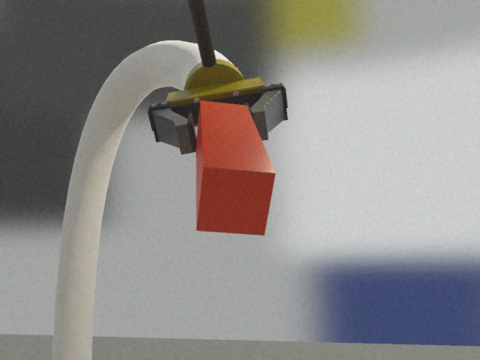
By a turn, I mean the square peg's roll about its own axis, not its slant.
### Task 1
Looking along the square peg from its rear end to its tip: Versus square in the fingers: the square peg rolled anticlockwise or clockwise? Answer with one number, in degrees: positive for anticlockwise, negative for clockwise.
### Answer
16.3
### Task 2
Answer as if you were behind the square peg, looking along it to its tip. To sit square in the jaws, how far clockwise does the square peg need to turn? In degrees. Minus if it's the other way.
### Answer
16.3
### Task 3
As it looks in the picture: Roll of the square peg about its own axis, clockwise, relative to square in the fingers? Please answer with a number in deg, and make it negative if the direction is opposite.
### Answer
16.3
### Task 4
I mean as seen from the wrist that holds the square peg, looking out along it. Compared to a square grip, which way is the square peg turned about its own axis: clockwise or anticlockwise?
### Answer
Anticlockwise
